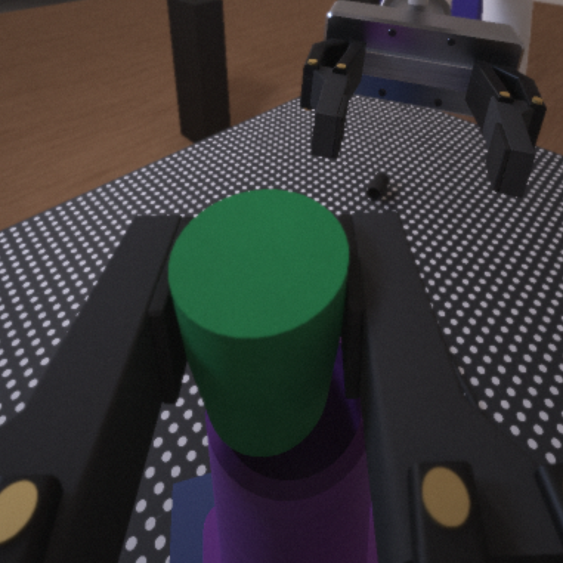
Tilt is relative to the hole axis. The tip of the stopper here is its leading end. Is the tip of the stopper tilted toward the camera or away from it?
away
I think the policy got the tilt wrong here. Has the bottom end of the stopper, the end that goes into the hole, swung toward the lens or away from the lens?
away
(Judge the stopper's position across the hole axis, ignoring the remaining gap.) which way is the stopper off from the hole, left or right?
left
